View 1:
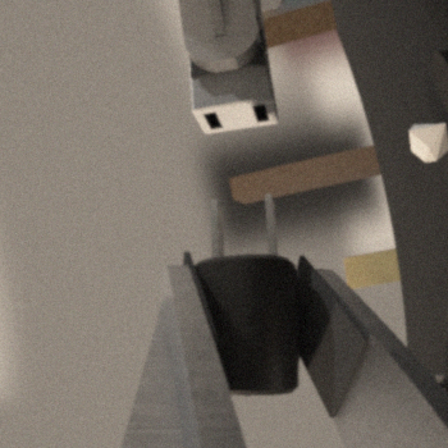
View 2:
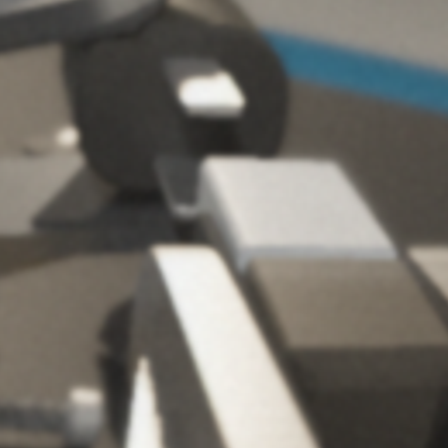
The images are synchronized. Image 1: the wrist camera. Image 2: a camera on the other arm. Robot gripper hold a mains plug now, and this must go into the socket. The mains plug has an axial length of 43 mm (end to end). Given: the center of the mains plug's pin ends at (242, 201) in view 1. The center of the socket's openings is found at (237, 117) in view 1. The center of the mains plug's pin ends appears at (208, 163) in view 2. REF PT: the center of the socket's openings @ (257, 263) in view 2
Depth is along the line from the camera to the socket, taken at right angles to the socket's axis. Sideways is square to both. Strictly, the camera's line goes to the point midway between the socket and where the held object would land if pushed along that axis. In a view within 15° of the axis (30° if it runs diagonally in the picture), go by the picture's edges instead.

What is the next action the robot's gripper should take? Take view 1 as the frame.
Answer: It's lined up and straight, so push it straight in.

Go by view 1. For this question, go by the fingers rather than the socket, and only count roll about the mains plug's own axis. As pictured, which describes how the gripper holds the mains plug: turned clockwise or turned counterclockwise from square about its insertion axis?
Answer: It's held turned counterclockwise from square.

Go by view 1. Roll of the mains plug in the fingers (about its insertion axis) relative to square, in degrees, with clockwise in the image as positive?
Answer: -26.6°

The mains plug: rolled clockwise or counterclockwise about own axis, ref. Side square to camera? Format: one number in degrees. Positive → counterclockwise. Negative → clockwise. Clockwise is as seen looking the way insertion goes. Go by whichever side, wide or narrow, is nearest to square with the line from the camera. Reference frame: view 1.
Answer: 8.8
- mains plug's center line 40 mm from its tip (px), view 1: (246, 376)
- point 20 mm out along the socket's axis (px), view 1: (243, 188)
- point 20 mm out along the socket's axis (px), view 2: (217, 177)
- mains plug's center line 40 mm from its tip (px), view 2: (156, 54)
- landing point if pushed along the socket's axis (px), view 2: (253, 260)
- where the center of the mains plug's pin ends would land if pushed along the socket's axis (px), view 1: (235, 116)
